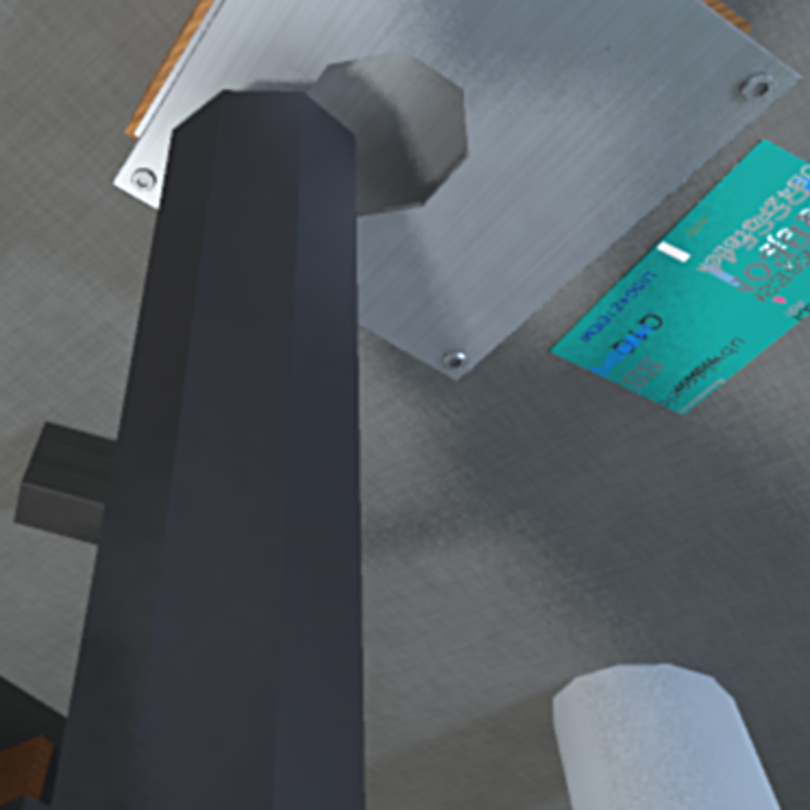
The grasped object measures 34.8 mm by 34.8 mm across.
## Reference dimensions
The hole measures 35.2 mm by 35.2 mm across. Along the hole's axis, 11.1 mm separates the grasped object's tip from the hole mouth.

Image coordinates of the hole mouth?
[377, 139]
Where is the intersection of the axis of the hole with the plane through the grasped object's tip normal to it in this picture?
[380, 163]
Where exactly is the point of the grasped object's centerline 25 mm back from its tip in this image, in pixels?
[254, 259]
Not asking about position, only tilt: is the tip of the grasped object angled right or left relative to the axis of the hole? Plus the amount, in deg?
1 degree right
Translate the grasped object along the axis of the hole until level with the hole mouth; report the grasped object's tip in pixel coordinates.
[265, 135]
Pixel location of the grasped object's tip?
[262, 158]
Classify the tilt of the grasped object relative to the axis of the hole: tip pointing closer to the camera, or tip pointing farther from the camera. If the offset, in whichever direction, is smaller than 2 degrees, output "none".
closer
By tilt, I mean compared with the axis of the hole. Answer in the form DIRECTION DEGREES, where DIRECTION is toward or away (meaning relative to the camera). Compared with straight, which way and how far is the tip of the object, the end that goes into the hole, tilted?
toward 19
